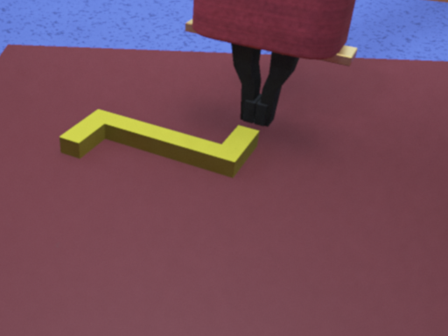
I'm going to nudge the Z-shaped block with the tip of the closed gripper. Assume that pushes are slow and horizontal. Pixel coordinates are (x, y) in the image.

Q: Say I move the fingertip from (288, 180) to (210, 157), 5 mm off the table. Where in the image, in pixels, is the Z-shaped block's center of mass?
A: (161, 141)

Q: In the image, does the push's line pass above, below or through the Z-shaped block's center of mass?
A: Through it

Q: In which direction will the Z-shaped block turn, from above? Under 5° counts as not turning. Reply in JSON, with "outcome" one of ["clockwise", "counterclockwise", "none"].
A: {"outcome": "none"}
